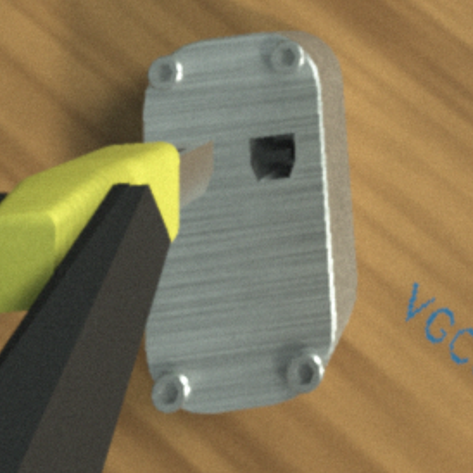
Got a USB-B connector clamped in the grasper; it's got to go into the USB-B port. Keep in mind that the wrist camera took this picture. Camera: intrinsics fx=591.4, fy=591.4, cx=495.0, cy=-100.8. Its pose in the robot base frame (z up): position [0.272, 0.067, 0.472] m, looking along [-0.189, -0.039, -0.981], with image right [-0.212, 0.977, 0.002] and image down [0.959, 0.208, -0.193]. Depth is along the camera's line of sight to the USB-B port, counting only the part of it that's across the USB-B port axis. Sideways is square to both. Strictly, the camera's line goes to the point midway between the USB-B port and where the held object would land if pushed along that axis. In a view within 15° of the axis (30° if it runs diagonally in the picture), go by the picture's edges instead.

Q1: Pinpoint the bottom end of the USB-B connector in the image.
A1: (186, 167)
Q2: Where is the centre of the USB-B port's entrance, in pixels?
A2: (272, 157)
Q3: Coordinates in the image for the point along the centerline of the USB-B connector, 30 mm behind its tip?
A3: (27, 255)
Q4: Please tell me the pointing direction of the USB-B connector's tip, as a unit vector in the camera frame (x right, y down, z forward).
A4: [0.01, 0.16, 0.99]
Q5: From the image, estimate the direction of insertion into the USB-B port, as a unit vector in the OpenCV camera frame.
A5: [0.00, 0.19, 0.98]
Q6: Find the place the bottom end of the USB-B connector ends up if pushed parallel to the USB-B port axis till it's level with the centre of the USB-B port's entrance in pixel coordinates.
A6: (257, 132)
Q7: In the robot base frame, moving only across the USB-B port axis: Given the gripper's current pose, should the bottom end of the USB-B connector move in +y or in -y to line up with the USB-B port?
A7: +y
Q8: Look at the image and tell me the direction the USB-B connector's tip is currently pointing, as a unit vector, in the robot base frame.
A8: [-0.04, 0.00, -1.00]
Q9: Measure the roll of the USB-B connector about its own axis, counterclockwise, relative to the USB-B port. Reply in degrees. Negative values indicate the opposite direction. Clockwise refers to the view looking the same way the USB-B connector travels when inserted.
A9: -2.8
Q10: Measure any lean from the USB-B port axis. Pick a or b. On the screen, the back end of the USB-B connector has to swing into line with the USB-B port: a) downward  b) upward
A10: b
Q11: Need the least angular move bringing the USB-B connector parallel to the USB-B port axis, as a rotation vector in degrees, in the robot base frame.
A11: [0, -2, 0]
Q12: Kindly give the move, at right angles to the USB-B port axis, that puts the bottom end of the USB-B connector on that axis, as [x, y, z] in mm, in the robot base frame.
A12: [3.8, 4.1, 0.0]
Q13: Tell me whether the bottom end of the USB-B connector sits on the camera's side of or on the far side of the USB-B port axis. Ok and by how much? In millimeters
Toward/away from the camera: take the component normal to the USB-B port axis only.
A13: far side, 1 mm
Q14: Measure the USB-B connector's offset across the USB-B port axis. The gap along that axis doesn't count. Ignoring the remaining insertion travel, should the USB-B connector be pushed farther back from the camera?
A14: No.
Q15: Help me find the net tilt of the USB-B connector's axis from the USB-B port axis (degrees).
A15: 2.1 degrees
